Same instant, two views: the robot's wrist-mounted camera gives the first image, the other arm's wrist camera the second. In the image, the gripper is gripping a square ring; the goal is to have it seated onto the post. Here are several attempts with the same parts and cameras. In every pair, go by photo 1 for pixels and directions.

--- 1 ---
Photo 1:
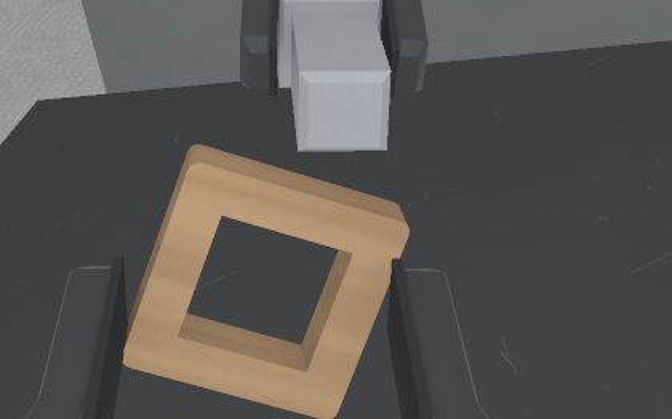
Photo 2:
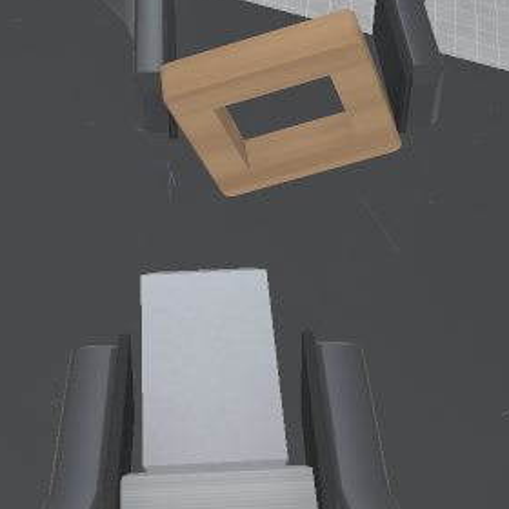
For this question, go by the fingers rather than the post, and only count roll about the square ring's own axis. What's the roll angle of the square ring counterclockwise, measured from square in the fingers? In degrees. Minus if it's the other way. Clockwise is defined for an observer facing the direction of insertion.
-19
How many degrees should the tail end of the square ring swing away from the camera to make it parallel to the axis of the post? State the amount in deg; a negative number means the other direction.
8
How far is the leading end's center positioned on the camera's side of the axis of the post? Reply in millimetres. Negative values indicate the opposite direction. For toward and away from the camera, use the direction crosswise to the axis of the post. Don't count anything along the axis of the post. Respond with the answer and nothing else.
-2
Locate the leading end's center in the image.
(261, 271)
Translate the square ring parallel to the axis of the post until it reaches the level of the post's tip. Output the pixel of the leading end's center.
(257, 139)

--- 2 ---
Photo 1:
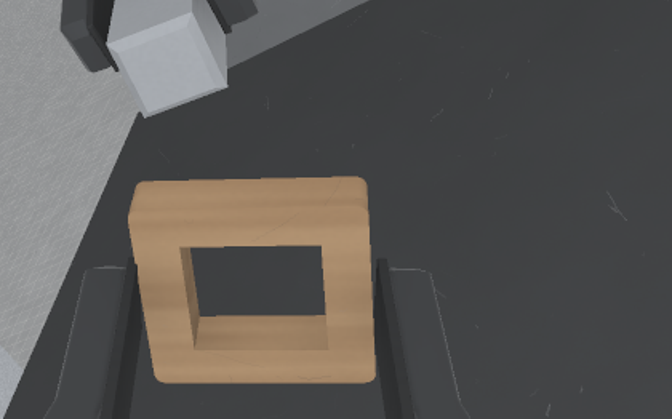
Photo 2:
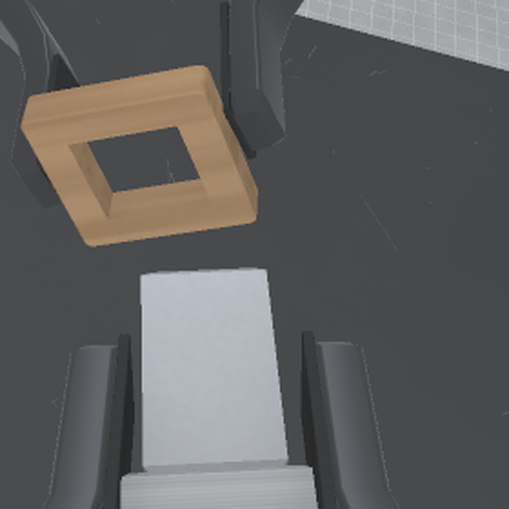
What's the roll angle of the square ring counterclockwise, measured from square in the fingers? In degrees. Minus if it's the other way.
5
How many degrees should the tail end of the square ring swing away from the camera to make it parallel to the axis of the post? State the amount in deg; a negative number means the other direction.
-4
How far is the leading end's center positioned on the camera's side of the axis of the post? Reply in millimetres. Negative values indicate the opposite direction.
-9
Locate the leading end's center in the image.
(258, 266)
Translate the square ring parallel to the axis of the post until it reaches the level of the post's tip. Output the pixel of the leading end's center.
(248, 126)

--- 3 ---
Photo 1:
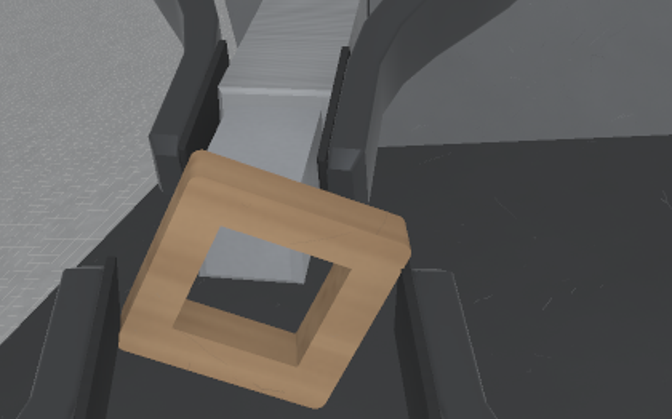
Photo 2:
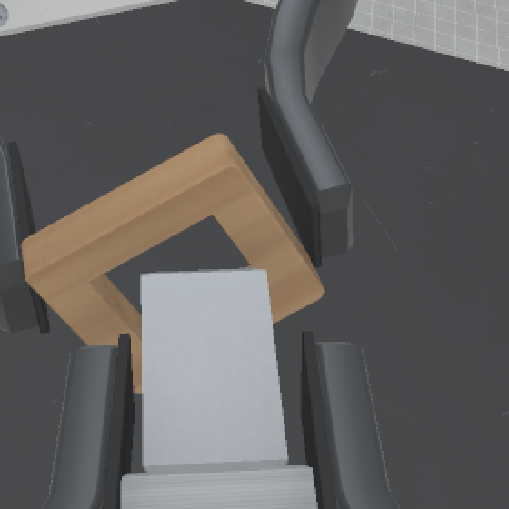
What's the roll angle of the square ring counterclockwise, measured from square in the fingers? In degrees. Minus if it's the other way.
-22
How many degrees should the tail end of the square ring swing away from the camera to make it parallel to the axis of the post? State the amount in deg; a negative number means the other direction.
-2
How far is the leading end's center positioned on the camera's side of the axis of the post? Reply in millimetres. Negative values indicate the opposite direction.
-1
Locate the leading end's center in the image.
(260, 267)
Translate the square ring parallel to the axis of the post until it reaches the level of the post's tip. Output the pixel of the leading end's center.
(264, 252)

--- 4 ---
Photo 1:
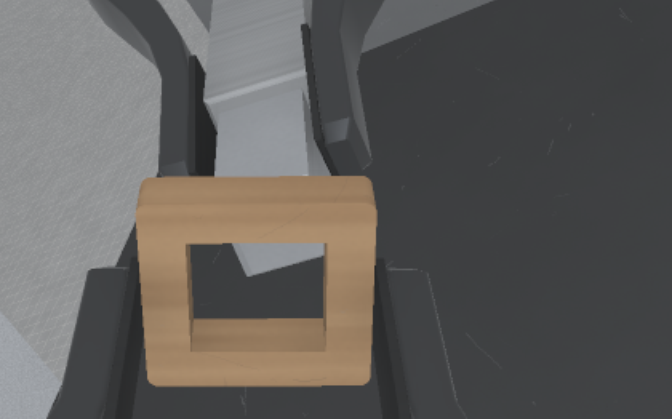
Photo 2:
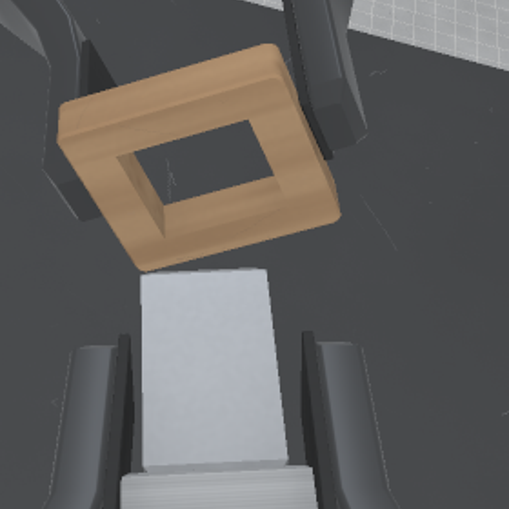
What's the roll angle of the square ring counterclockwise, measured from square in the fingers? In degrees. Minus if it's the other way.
1
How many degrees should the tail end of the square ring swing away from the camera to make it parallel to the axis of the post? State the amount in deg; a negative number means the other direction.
0
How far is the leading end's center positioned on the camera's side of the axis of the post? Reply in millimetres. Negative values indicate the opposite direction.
5
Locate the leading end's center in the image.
(257, 267)
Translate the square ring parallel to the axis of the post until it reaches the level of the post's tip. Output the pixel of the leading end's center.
(257, 202)

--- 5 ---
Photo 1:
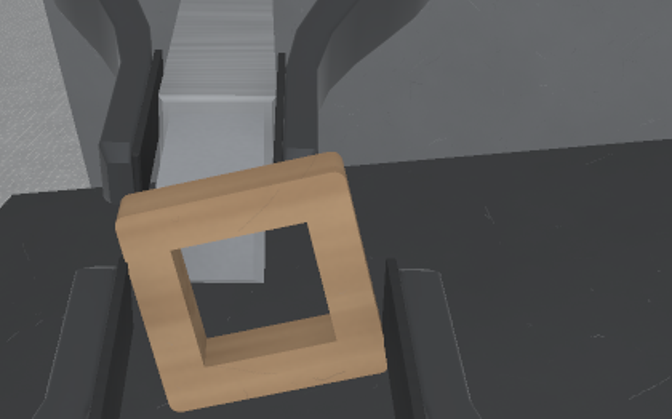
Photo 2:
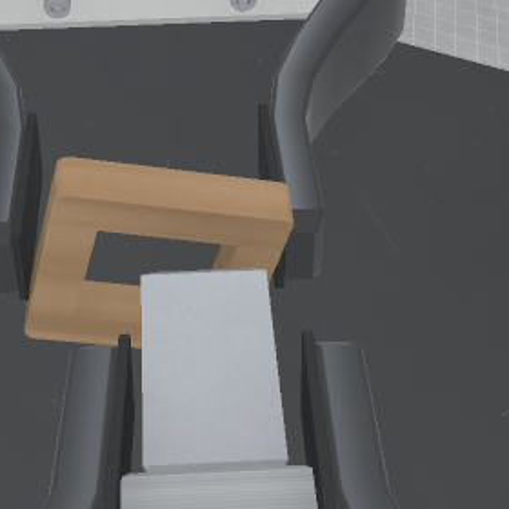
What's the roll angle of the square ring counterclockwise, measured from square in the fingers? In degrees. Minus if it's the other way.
13
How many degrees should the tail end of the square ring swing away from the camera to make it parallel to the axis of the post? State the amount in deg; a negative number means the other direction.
0
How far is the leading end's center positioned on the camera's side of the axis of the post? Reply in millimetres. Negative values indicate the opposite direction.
-1
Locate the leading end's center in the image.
(254, 269)
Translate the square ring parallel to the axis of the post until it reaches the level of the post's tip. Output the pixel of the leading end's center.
(254, 252)

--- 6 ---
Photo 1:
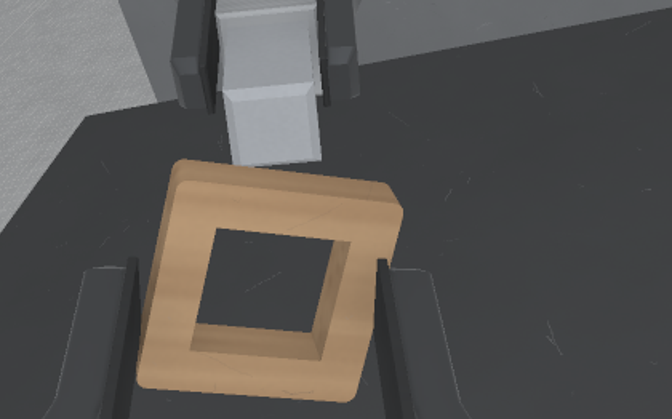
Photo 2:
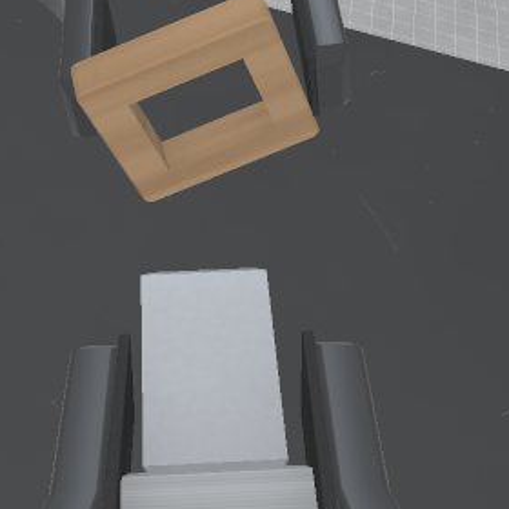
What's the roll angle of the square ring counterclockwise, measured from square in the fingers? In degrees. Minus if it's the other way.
-12
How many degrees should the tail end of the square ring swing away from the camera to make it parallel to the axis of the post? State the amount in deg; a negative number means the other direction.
5
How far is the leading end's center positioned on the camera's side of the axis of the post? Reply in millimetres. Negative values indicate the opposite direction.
-1
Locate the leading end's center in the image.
(262, 270)
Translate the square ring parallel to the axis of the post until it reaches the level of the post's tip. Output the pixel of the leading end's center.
(262, 138)
